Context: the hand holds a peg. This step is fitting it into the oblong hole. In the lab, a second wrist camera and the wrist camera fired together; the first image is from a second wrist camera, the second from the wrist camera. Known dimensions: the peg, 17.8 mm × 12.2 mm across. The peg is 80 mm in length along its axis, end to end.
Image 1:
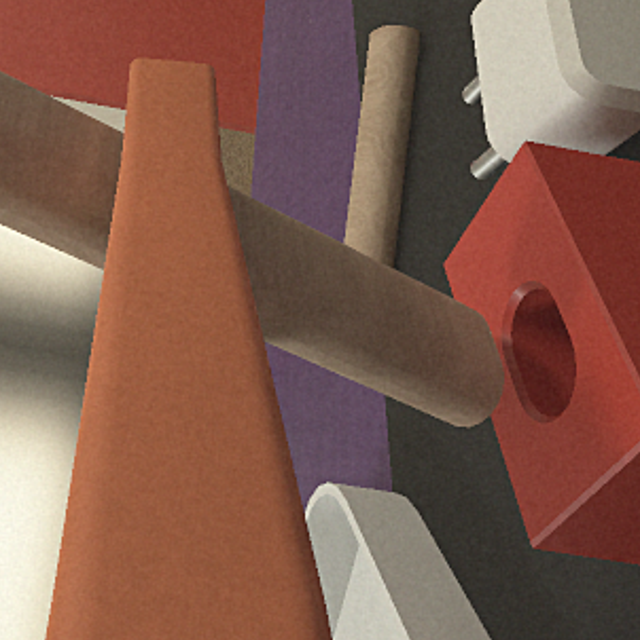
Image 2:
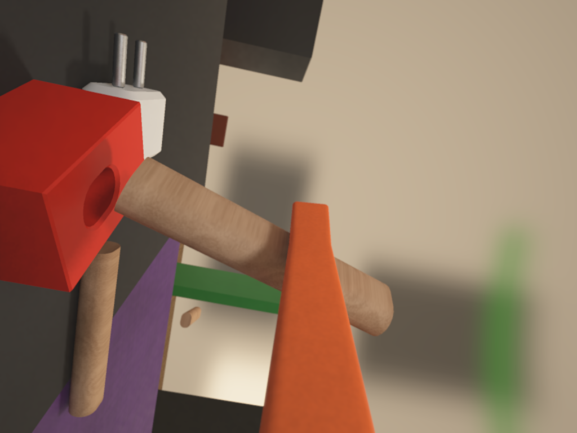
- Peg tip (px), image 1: (462, 365)
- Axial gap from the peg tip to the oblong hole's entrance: 0.78 cm
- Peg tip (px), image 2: (132, 183)
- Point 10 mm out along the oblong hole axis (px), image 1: (467, 337)
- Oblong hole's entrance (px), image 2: (103, 197)
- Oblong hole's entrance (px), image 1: (535, 349)
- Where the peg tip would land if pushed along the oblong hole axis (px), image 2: (100, 177)

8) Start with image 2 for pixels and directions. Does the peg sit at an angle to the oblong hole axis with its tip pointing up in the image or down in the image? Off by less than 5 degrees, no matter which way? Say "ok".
Up

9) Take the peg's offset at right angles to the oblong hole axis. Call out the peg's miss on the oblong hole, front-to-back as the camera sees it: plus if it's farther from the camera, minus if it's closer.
-3.8 mm

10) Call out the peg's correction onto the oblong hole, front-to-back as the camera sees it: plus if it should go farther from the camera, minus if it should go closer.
+3.8 mm
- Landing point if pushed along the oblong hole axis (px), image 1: (514, 374)
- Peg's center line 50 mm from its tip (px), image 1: (170, 227)

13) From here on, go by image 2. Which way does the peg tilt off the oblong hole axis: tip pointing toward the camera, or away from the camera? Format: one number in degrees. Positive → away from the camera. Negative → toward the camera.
-13

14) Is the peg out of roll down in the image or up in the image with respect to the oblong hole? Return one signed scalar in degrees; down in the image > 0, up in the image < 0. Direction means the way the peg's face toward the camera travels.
0
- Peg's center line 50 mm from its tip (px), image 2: (298, 268)
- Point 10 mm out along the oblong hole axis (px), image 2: (141, 204)
